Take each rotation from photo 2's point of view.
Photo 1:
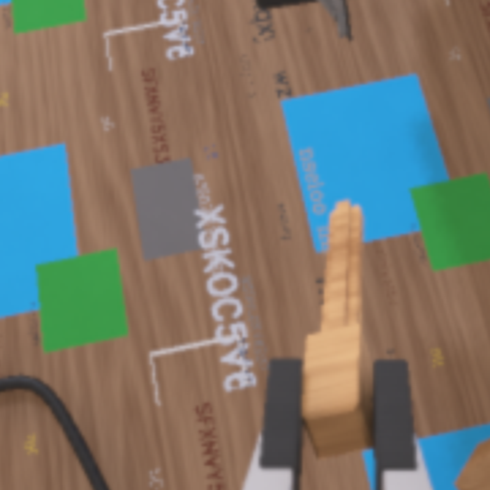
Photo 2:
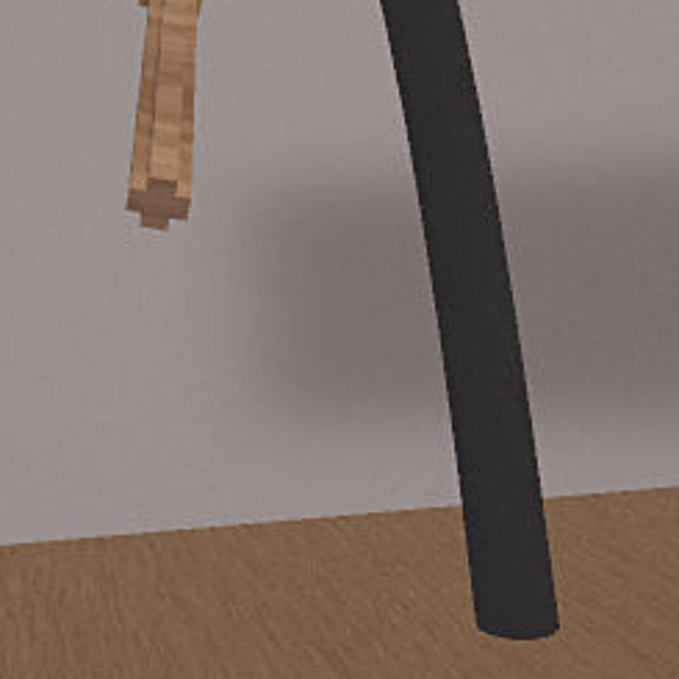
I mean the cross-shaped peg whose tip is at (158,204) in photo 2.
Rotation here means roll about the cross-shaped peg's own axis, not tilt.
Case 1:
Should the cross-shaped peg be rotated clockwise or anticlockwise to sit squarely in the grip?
anticlockwise

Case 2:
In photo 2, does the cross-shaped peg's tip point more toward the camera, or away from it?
toward

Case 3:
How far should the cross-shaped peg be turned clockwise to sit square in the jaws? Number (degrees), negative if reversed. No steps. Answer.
-17
